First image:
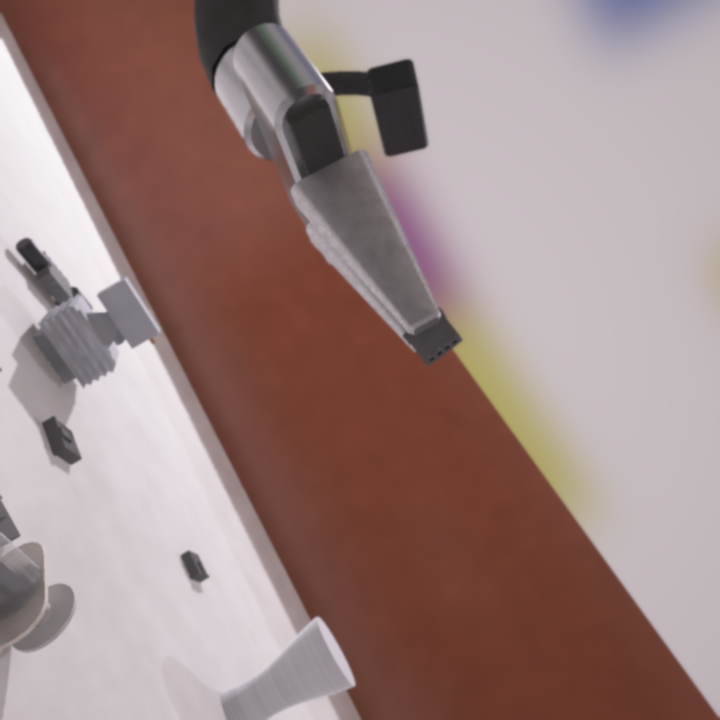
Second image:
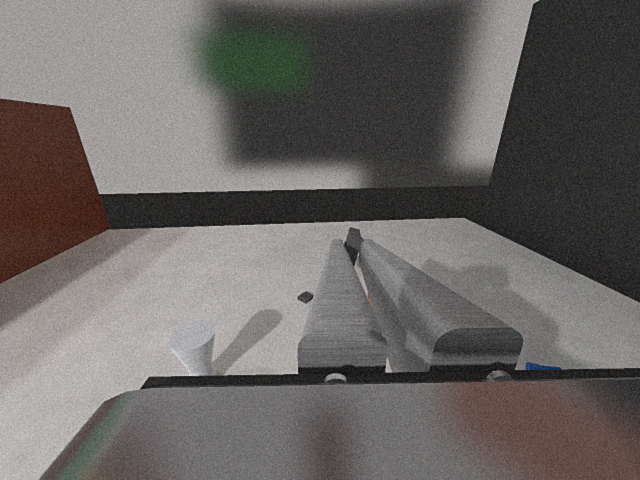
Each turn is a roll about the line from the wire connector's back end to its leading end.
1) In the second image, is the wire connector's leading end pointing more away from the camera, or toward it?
away
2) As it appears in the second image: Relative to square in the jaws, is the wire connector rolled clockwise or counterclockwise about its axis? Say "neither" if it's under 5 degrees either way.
clockwise
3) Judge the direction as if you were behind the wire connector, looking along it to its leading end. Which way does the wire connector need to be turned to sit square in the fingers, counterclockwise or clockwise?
counterclockwise
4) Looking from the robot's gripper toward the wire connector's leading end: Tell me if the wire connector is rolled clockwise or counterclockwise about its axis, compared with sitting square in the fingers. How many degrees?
clockwise, 12 degrees
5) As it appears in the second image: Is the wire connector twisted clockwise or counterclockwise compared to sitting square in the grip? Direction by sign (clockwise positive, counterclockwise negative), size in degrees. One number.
12
